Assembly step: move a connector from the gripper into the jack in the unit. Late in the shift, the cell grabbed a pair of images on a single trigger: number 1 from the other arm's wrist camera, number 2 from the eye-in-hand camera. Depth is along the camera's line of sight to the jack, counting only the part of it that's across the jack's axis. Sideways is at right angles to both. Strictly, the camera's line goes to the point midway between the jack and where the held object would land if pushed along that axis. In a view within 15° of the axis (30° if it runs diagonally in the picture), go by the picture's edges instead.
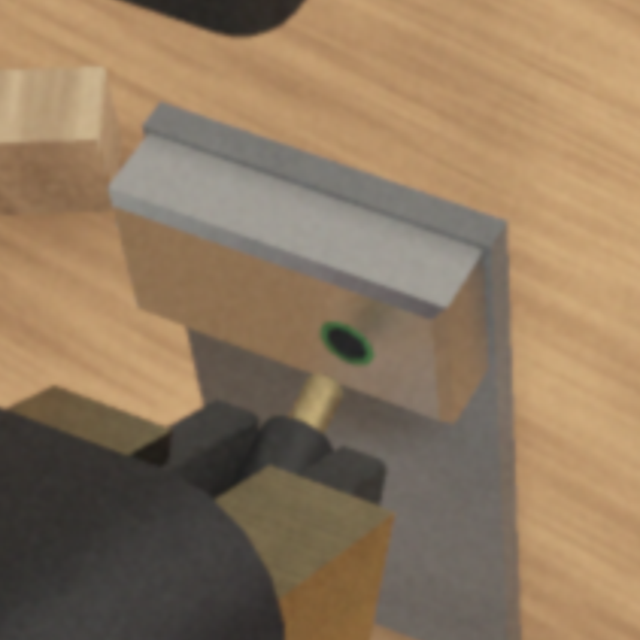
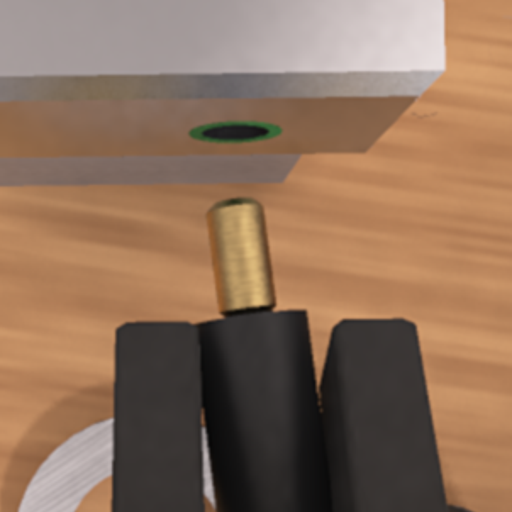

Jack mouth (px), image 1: [346, 343]
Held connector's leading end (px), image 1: [327, 383]
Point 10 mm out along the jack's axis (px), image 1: [313, 394]
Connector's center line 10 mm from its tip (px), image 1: [300, 437]
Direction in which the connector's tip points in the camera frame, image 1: [0.31, -0.79, 0.53]
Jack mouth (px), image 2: [235, 132]
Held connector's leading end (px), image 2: [233, 201]
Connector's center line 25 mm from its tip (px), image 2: [268, 466]
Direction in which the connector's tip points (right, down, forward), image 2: [-0.13, -0.99, 0.04]
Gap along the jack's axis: 6 mm
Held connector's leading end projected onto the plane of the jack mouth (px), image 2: [232, 137]
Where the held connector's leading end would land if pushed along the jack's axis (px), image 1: [347, 353]
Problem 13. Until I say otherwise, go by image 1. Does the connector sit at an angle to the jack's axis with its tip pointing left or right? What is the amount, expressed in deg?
Left, 6 degrees
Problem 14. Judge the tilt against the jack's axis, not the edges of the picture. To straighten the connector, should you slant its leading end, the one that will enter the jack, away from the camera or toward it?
toward
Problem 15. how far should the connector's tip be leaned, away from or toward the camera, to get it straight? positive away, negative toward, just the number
-4°
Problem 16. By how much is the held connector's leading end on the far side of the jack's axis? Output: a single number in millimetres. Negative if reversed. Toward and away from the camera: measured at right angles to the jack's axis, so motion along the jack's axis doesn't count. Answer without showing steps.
2
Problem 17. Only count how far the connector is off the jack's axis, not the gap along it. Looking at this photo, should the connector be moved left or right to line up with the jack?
It should be moved left.
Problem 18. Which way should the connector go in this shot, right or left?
It should go left.
